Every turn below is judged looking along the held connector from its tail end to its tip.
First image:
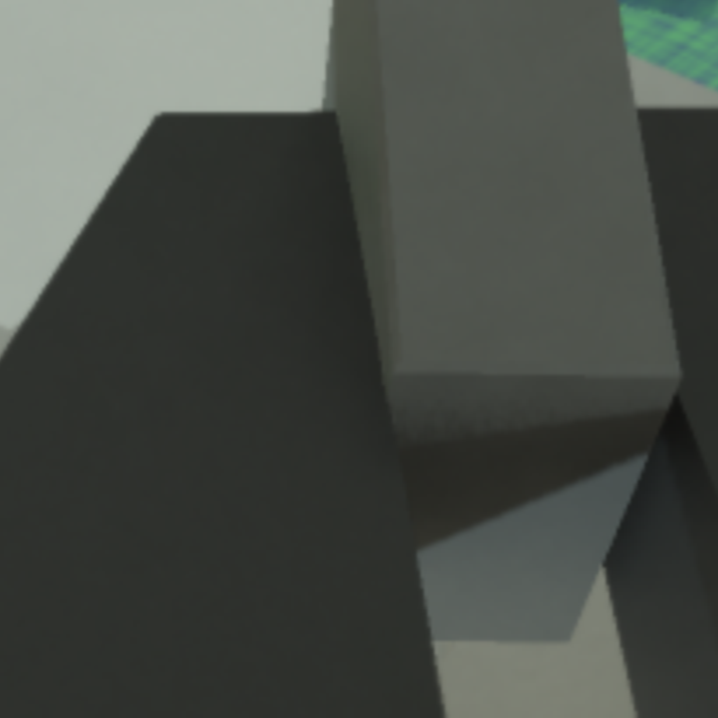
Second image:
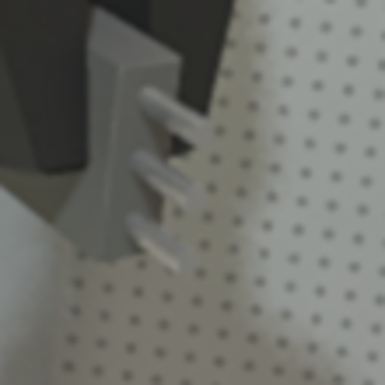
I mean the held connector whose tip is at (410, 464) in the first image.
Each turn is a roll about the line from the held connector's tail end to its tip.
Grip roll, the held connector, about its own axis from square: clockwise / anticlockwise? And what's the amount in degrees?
2 degrees clockwise
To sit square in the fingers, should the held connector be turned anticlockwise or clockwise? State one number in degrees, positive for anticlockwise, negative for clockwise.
2
